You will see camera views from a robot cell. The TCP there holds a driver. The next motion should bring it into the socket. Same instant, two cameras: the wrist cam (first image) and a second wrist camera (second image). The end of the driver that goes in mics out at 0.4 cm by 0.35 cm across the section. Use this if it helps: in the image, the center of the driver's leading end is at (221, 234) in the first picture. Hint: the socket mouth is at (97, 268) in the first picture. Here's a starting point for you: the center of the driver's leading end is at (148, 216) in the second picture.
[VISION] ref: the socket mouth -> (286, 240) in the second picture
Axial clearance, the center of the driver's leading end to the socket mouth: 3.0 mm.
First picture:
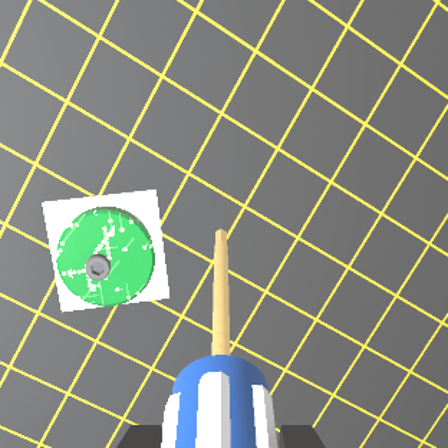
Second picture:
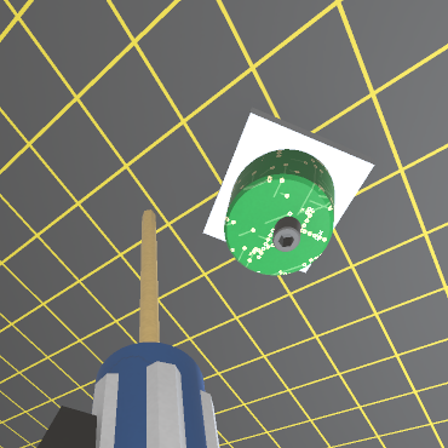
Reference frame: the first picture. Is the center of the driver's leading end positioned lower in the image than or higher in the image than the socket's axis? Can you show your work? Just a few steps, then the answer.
Leading end at (221, 234), socket at (97, 268)
Gap along the axis ≈ 3.0 mm
Pushed straight in, it lands at (219, 233)
Its miss has a component of 33.1 px toward the top of the picture
Scale that way ≈ 3.14 px/mm
Offset = 33.1 / 3.14 = 10.5 mm
Answer: higher

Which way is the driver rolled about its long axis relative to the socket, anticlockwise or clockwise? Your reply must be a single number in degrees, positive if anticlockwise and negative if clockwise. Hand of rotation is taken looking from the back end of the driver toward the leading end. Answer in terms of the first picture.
-5

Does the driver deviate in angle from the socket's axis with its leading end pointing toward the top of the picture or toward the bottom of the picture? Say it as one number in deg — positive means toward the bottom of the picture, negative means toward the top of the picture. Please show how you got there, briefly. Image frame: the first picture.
Leading end at (221, 234)
50 mm back along its center line: (221, 313)
If it were straight, that would be at (249, 262)
The difference has a component of 52.1 px toward the bottom of the picture
At about 4.09 px/mm, that's 52.1 / 4.09 = 12.7 mm
Its back end leans asin(12.7 / 50) = 15° that way, so its leading end points toward the top of the picture
Answer: -15

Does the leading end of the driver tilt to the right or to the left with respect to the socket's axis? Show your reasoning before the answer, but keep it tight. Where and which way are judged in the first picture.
Leading end at (221, 234)
50 mm back along its center line: (221, 313)
If it were straight, that would be at (249, 262)
The difference has a component of 27.2 px to the left
At about 4.14 px/mm, that's 27.2 / 4.14 = 6.6 mm
Its back end leans asin(6.6 / 50) = 8° that way, so its leading end points to the right
Answer: right
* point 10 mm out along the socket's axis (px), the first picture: (95, 274)
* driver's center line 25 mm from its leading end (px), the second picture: (149, 252)
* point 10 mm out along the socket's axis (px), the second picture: (283, 261)
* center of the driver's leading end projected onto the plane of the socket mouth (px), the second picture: (151, 210)

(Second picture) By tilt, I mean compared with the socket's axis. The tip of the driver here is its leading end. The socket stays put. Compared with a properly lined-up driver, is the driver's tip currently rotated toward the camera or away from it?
The tip is rotated 13° away from the camera.

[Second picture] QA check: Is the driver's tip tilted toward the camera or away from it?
The tip is tilted 13° away from the camera.
